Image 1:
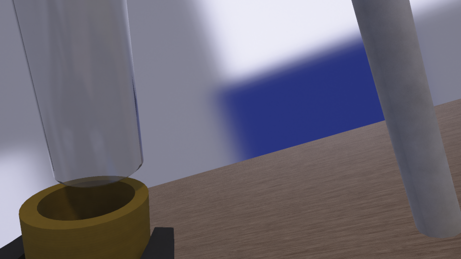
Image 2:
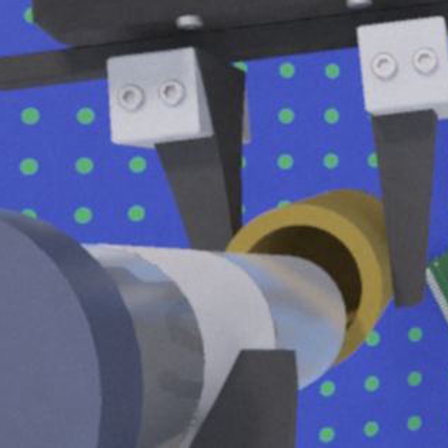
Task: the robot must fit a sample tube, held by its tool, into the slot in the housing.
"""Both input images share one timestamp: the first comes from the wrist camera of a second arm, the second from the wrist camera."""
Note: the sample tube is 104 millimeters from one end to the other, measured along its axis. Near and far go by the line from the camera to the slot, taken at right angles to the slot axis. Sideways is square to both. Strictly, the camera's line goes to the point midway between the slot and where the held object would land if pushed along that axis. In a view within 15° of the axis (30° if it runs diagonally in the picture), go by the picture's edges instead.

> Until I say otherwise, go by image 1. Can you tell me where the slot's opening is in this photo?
[89, 197]
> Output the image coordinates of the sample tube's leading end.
[101, 167]
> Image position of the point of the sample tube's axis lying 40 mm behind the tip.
[75, 18]
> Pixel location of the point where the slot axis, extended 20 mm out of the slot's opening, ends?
[82, 127]
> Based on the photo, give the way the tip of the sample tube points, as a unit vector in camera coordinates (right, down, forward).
[-0.01, 0.93, 0.37]
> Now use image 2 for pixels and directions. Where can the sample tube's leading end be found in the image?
[282, 322]
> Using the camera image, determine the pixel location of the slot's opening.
[298, 289]
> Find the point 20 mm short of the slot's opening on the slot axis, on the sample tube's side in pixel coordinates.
[271, 310]
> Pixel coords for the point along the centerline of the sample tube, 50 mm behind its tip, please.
[183, 347]
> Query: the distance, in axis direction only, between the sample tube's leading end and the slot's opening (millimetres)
7.2 mm
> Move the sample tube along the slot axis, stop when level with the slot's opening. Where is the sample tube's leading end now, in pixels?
[291, 314]
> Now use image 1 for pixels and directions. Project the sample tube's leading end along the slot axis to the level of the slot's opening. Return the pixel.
[103, 190]
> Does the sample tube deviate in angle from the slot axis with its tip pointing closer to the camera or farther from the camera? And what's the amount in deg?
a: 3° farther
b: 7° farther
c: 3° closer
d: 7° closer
b
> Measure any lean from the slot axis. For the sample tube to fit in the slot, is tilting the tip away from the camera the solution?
No
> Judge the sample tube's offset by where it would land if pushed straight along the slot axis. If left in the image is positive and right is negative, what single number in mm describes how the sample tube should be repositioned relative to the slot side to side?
+3.7 mm
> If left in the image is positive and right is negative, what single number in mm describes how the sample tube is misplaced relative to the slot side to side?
-3.7 mm
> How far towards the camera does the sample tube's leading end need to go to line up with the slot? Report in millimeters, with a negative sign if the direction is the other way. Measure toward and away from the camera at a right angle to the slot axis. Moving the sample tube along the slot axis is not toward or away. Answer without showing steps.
3.3
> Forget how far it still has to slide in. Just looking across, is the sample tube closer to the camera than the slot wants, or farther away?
farther away
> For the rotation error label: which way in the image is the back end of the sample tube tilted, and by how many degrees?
Left, 4°
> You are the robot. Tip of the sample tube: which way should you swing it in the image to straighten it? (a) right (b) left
b
